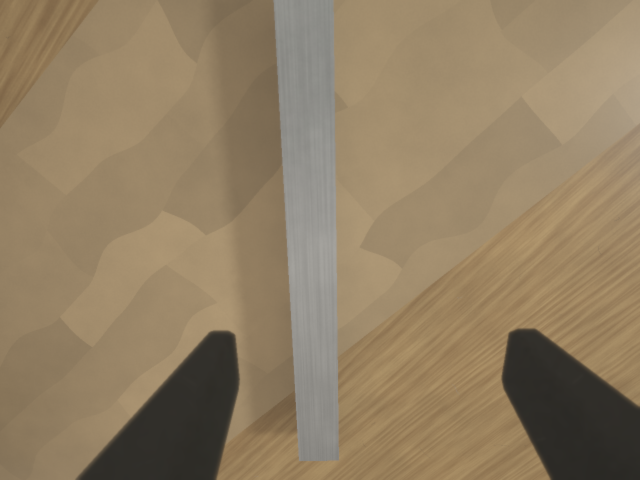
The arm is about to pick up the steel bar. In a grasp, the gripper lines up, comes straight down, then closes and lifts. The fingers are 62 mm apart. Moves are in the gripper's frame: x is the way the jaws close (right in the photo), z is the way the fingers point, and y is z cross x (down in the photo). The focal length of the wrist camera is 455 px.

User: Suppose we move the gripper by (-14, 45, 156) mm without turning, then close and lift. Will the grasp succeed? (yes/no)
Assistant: yes

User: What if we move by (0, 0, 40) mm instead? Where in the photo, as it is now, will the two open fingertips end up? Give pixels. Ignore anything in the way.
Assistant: (260, 279) and (457, 277)

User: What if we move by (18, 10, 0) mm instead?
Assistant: (316, 391) and (576, 389)

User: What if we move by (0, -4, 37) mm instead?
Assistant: (257, 273) and (462, 271)

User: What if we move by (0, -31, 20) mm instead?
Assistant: (241, 204) and (492, 201)

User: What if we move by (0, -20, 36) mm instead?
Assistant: (253, 223) and (469, 221)
